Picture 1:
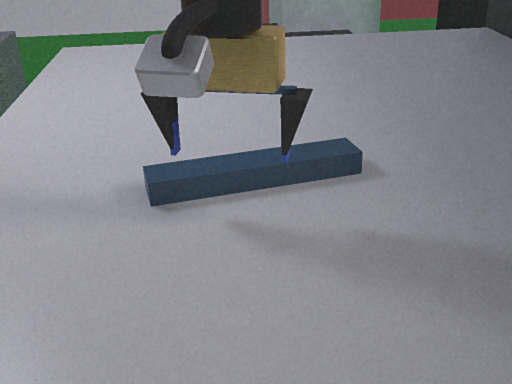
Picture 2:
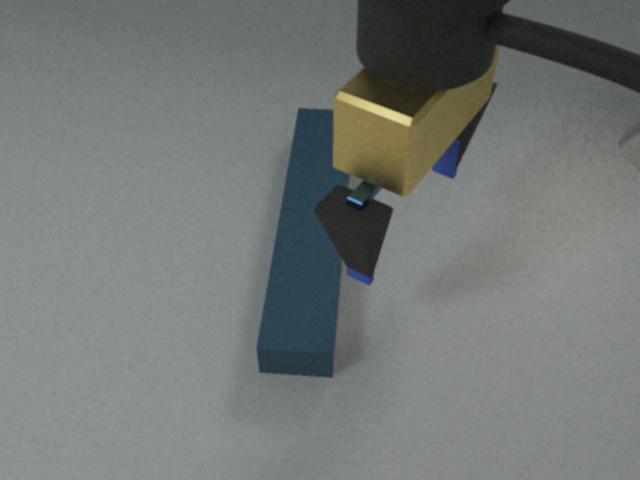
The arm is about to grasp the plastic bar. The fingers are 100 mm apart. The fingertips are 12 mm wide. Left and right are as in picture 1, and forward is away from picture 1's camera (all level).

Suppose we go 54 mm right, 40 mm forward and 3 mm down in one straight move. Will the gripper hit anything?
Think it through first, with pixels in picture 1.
Path of the gripper's tip: (229, 155) to (286, 141)
Height above the table: 60 mm to 56 mm
Nothing is in the way.
Answer: No.
